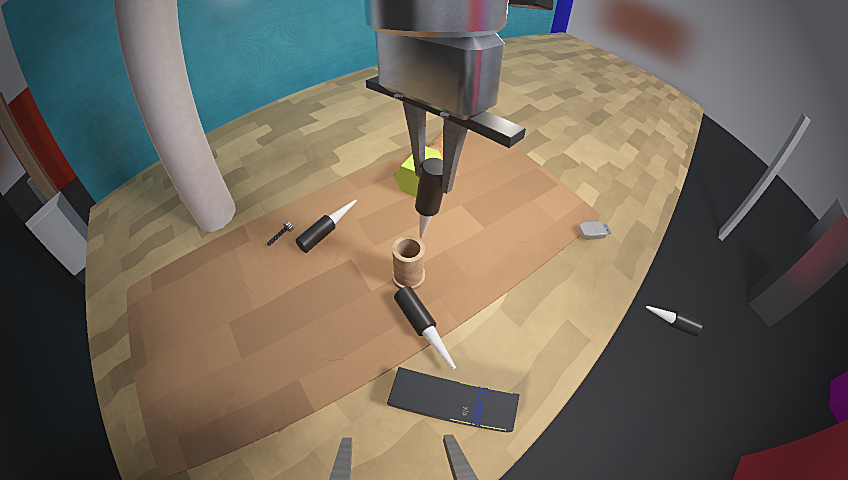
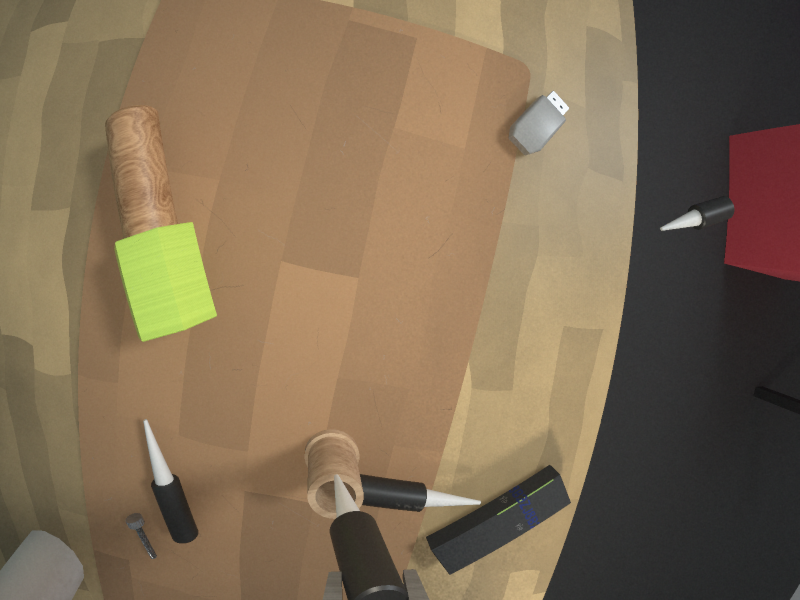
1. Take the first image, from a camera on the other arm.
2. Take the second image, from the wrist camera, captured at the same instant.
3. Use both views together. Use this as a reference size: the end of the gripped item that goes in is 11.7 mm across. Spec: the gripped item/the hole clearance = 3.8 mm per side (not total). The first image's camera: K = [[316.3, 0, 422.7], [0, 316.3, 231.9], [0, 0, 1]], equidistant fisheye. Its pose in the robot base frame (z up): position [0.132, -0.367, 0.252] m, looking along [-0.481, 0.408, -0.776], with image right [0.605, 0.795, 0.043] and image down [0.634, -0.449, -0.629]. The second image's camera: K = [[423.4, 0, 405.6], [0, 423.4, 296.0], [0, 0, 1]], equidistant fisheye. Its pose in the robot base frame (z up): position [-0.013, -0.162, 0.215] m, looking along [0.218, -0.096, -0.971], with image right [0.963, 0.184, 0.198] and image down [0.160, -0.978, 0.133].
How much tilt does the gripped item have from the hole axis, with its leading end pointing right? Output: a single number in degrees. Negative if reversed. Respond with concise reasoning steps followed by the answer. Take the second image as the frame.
Leading end at x=336, y=476
50 mm back along its center line: x=359, y=546
If it were straight, that would be at x=344, y=548
The difference has a component of 14.9 px right
At about 2.84 px/mm, that's 14.9 / 2.84 = 5.2 mm
Its tail end leans asin(5.2 / 50) = 6° that way, so its leading end points left
Answer: -6
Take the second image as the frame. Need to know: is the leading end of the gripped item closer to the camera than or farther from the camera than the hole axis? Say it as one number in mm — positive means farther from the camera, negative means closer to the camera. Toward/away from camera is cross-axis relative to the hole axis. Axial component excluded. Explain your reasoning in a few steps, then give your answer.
The second image: leading end at x=336, y=476, hole at x=335, y=497
The first image: leading end at x=421, y=237, hole at x=408, y=248
Let g be the gap along the axis, d the offset away from the second image's camera, and s the offset to the right in the second image
s ≈ 1.3 mm
In the second image it looks -9.5 mm out along the axis: 0.57 g + 0.82 d = -9.5
In the first image it looks 9.3 mm out along the axis: 0.59 g - 0.6 d - 0.54 s = 9.3
Solving: g = 3.0 mm, d = -13.7 mm
Answer: -13.7
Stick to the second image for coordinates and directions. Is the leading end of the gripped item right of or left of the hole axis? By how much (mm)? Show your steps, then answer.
Leading end at x=336, y=476, hole at x=335, y=497
Gap along the axis ≈ 3.1 mm
Pushed straight in, it lands at x=336, y=473
Its miss has a component of 2.7 px right
Scale that way ≈ 2.14 px/mm
Offset = 2.7 / 2.14 = 1.3 mm
Answer: 1.3 mm right
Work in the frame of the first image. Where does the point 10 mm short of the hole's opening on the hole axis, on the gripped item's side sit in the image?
x=408, y=240
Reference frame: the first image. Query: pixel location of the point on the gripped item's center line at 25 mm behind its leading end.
x=424, y=218
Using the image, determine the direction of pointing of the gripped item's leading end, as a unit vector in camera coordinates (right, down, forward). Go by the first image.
[-0.12, 0.57, 0.82]
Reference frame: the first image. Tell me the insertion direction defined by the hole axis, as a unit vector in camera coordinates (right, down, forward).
[-0.04, 0.63, 0.78]
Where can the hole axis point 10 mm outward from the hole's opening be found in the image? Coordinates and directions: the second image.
x=336, y=509
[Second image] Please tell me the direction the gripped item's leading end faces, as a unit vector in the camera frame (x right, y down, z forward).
[-0.30, -0.13, 0.94]
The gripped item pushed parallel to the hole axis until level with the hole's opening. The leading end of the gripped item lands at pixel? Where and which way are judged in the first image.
x=421, y=239
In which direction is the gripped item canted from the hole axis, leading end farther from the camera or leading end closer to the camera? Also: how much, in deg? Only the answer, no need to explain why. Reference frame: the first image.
4 deg farther
